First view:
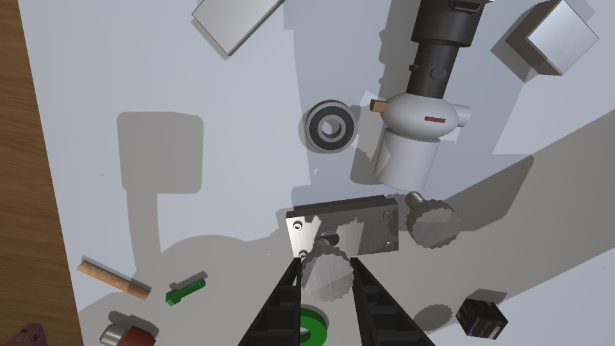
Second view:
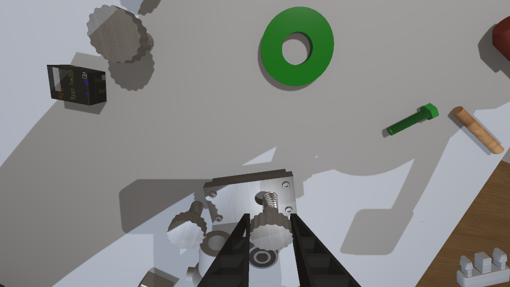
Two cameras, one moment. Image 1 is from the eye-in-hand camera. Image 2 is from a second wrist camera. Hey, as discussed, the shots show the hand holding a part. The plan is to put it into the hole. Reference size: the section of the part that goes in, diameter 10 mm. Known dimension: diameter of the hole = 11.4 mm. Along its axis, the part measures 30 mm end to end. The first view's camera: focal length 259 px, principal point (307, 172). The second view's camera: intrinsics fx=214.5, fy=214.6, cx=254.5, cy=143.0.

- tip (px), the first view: (321, 246)
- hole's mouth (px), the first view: (329, 239)
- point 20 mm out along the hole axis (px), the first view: (332, 264)
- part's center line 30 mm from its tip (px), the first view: (327, 277)
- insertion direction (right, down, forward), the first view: [0.00, -0.40, 0.92]
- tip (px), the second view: (270, 196)
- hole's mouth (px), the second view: (263, 198)
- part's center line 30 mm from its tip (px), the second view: (270, 237)
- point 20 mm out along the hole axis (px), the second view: (264, 218)
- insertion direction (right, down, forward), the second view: [0.00, -0.35, 0.94]
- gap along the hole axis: 2.3 mm
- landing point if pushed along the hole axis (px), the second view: (270, 194)
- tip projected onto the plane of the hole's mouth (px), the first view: (321, 243)
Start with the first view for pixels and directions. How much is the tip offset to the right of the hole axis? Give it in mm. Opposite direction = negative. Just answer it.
-4.9
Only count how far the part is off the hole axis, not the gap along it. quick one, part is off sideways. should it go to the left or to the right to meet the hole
to the right
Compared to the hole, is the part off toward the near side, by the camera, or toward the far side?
Toward the far side, 2.6 mm.
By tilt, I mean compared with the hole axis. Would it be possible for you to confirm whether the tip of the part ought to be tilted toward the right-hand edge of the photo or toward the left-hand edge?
It ought to be tilted toward the right-hand edge.
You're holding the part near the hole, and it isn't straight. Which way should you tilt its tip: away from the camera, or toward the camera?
toward
